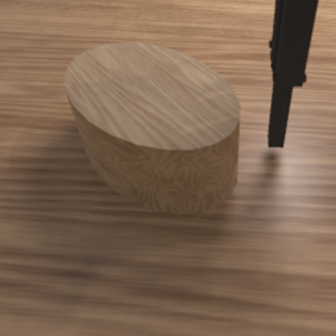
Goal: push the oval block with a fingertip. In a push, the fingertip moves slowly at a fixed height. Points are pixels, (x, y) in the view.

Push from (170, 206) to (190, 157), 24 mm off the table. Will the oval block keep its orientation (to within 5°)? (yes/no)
no
